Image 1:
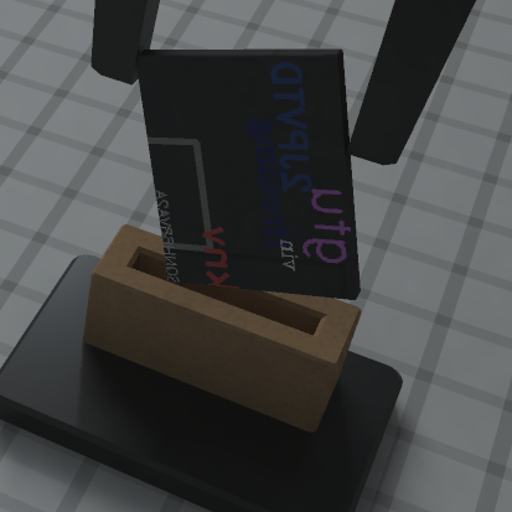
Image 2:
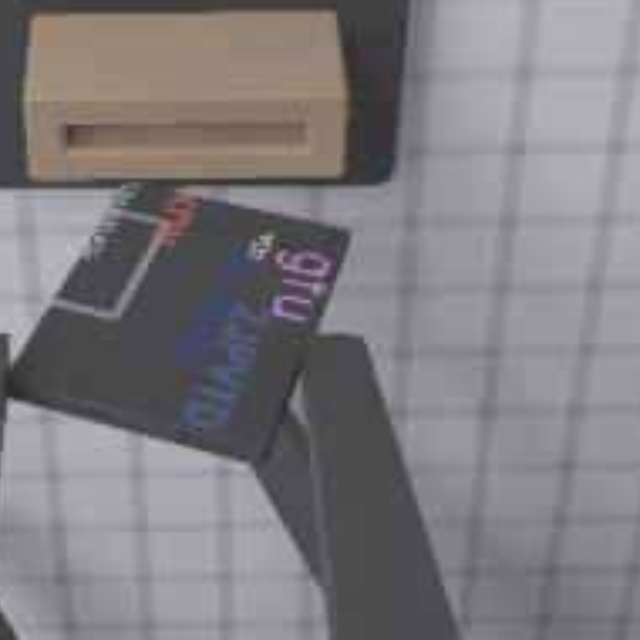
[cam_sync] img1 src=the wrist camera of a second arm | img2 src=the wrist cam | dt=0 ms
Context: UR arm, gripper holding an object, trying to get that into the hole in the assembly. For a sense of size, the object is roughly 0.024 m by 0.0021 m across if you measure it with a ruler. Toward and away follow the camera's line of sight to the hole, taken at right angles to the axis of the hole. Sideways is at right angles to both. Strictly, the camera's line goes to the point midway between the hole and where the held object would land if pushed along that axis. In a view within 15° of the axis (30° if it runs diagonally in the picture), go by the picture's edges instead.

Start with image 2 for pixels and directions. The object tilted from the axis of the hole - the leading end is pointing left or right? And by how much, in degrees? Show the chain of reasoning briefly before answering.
Leading end at (236, 211)
30 mm back along its center line: (138, 408)
If it were straight, that would be at (249, 459)
The difference has a component of 109.1 px left
At about 11.39 px/mm, that's 109.1 / 11.39 = 9.6 mm
Its rear end leans asin(9.6 / 30) = 19° that way, so its leading end points right
So: 19 degrees right
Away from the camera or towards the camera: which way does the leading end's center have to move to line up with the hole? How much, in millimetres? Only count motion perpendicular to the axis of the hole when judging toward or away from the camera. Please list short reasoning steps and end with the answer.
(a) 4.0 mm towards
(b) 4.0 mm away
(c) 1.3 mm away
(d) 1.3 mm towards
Image 2: leading end at (236, 211), hole at (186, 139)
Image 1: leading end at (261, 286), hole at (224, 289)
Let g be the gap along the axis, d the offset away from image 2's camera, and s the offset to the right in image 2
s ≈ 4.9 mm
In image 2 it looks 7.4 mm out along the axis: 0.68 g + 0.73 d - 0.01 s = 7.4
In image 1 it looks 1.4 mm out along the axis: 0.71 g - 0.7 d - 0.11 s = 1.4
Solving: g = 6.7 mm, d = 4.0 mm
So: a
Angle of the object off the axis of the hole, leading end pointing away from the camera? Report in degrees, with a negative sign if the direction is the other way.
+10
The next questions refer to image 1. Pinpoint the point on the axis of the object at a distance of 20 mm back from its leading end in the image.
(245, 145)
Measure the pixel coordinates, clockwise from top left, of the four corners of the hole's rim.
(140, 249), (322, 316), (314, 332), (131, 265)
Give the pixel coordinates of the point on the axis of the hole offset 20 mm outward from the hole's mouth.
(251, 178)
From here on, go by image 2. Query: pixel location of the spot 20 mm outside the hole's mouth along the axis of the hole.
(189, 284)
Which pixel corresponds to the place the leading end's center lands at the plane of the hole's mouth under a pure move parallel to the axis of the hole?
(233, 166)
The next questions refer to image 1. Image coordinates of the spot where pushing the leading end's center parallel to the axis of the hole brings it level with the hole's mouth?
(251, 322)
